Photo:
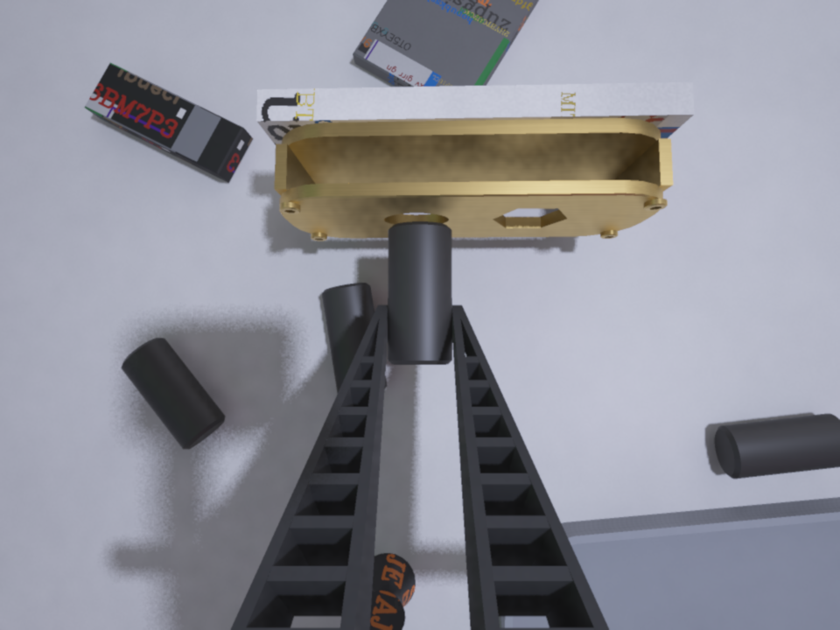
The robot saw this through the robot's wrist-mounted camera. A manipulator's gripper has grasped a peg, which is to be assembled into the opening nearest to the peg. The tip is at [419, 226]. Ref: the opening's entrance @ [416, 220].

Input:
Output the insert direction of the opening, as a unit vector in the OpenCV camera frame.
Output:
[0.00, -1.00, 0.08]

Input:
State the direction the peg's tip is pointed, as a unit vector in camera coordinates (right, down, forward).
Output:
[0.00, -1.00, 0.08]

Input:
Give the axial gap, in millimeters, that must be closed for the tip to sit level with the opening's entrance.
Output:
3 mm

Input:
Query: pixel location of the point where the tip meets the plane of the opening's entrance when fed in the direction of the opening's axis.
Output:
[419, 216]

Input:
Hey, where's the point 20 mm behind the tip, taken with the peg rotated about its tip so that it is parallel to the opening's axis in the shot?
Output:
[419, 297]

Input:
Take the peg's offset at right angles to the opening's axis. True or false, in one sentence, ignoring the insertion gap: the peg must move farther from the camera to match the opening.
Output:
True, it must move farther from the camera.

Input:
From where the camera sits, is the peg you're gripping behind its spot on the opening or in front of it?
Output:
In front

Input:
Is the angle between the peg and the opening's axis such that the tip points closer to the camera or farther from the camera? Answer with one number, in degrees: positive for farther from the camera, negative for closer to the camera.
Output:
0

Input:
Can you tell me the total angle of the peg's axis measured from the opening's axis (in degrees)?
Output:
0
